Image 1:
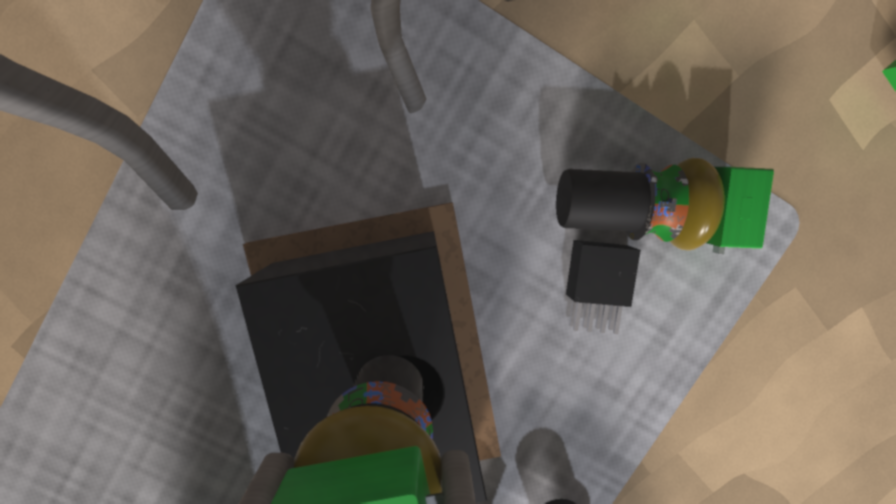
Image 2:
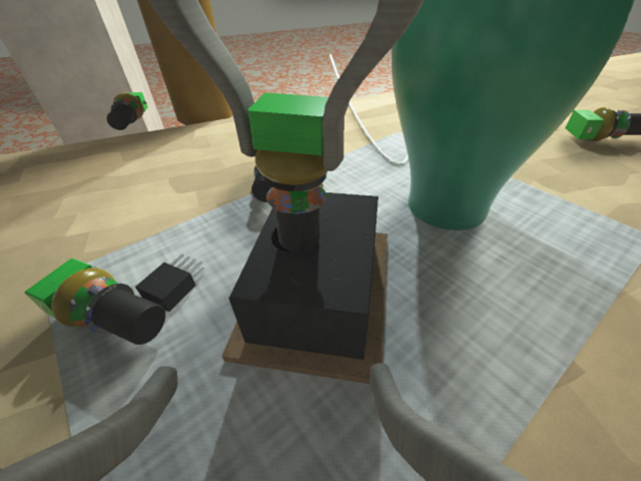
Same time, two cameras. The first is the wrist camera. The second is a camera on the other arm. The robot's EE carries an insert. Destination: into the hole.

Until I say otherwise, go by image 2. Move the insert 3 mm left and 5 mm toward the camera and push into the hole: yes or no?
No. That move goes the wrong way. Swing the insert's back end 2° left, pivoting on its tip. Move the insert 3 mm left and 5 mm away from the camera. Then push it straight in.
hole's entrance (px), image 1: (405, 392)
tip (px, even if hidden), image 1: (389, 386)
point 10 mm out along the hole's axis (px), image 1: (404, 408)
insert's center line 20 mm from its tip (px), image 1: (381, 420)
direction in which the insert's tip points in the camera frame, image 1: [-0.01, -0.17, 0.98]
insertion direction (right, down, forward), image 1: [-0.05, -0.16, 0.99]
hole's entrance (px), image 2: (293, 235)
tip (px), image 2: (299, 238)
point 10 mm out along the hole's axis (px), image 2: (291, 220)
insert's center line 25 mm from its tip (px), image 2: (296, 196)
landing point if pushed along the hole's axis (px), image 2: (299, 241)
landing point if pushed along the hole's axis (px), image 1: (389, 383)
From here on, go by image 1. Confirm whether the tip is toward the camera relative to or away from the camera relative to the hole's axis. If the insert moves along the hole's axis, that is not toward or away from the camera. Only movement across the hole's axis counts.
toward
